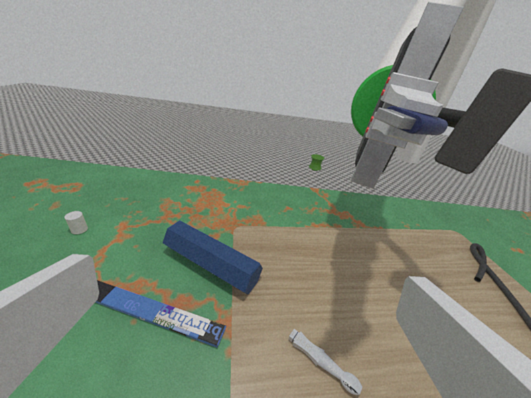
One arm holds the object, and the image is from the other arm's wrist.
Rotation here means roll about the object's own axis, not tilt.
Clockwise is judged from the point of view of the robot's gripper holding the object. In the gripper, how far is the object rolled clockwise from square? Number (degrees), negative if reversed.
-4
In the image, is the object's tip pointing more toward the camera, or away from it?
toward
